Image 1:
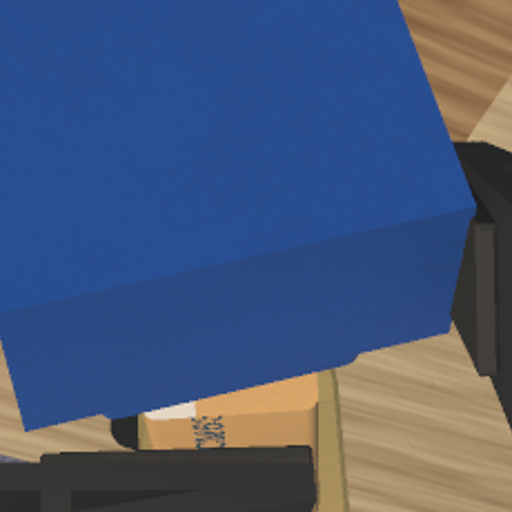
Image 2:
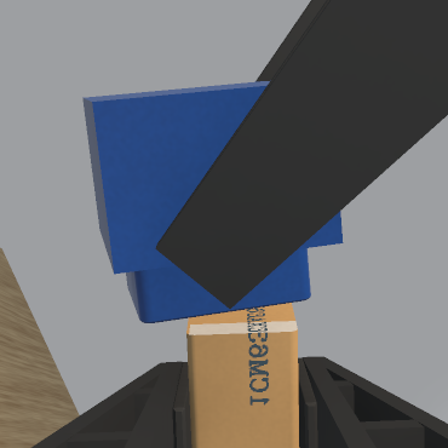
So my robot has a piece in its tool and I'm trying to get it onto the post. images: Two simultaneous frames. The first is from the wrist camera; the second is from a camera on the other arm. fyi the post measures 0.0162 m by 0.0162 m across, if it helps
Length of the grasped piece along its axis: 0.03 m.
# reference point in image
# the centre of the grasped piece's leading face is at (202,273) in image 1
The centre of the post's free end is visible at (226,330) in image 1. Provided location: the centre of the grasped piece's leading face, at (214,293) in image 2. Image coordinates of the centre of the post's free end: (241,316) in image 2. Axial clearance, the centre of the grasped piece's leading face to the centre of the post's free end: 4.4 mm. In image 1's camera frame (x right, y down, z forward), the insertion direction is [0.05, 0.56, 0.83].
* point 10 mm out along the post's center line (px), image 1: (220,287)
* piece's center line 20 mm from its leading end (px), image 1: (197,160)
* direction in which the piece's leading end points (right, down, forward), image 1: [0.01, 0.61, 0.79]
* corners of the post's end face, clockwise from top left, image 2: (190,302), (290,299), (298,331), (186,335)
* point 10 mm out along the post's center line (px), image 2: (239,252)
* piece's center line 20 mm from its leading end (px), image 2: (200,160)
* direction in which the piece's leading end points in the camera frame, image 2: [0.09, 0.98, 0.20]
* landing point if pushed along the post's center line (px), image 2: (215,320)
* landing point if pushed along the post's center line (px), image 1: (205,292)
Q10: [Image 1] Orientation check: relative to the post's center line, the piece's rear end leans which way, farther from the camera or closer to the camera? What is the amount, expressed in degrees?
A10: 4 deg farther
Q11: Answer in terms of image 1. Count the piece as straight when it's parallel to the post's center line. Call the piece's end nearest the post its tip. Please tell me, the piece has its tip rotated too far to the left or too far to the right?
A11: Too far to the left.
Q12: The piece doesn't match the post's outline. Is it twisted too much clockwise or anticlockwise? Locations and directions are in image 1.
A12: anticlockwise
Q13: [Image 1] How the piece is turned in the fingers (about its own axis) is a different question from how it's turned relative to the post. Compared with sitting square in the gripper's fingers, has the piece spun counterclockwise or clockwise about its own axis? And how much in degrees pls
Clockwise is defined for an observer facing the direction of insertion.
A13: 11 deg counterclockwise
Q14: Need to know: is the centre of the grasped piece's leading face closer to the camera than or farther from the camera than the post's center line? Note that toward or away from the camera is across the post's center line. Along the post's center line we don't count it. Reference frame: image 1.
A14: farther
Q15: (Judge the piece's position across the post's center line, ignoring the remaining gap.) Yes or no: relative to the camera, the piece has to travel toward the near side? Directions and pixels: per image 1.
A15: Yes
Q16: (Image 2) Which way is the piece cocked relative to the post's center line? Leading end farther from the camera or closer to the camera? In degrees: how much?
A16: 2 deg closer
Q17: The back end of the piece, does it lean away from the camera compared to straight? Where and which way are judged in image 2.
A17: Yes
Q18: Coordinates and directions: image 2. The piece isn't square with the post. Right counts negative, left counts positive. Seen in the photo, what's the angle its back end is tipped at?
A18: 4°
